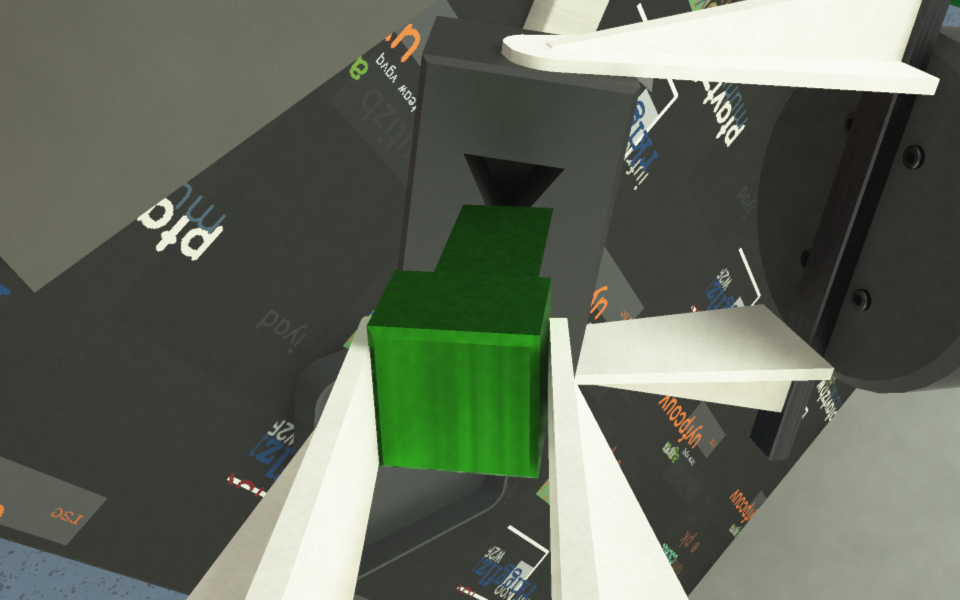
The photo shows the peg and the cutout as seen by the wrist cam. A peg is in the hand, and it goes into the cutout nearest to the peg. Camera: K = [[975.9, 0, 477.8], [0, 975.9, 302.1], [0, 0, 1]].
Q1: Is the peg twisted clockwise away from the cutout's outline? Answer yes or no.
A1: No
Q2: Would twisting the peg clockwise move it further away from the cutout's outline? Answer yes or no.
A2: No
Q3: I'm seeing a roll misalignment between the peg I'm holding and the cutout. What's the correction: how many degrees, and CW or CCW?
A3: 9° CW
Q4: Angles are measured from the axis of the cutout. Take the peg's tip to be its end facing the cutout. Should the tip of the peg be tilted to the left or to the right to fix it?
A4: The tip should be tilted to the left.
